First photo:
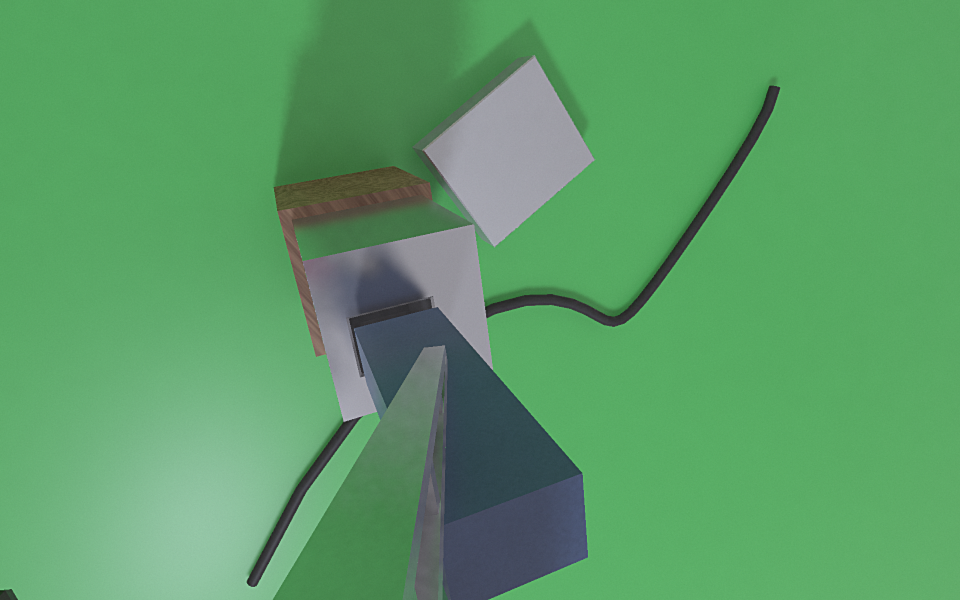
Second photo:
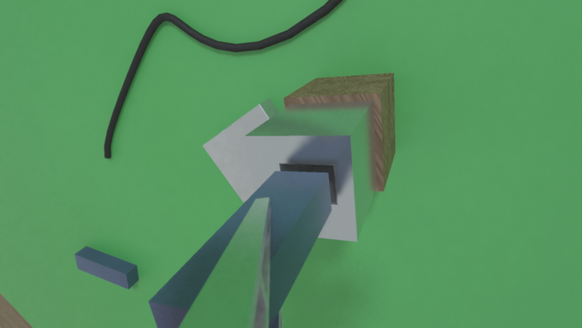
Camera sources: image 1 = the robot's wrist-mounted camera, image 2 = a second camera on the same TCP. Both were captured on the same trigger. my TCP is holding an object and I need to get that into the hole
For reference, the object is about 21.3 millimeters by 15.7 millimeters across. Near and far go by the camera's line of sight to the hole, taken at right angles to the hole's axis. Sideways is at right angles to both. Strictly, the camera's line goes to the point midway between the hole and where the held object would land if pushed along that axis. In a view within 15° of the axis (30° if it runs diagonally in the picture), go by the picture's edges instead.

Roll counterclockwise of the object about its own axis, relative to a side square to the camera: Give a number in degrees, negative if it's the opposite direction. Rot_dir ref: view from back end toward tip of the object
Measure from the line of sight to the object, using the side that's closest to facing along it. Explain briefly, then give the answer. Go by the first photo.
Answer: Across its tip, its midline runs from (360, 357) to (442, 334)
Square to the camera, that would run from (364, 367) to (438, 324)
So it's rolled about 17° clockwise
=> -17
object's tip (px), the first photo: (402, 345)
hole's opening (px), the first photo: (396, 336)
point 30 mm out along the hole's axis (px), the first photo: (427, 388)
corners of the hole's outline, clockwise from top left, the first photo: (349, 319), (431, 298), (440, 352), (362, 374)
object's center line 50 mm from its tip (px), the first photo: (467, 457)
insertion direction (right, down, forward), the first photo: [-0.35, -0.31, 0.88]
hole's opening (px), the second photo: (308, 183)
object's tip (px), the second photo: (303, 190)
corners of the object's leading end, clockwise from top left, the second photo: (275, 170), (328, 172), (331, 210), (280, 206)
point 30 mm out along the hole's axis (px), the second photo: (279, 223)
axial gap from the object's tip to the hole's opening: 6.1 mm
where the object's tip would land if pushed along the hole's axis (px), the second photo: (308, 183)
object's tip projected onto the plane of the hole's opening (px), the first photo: (396, 336)
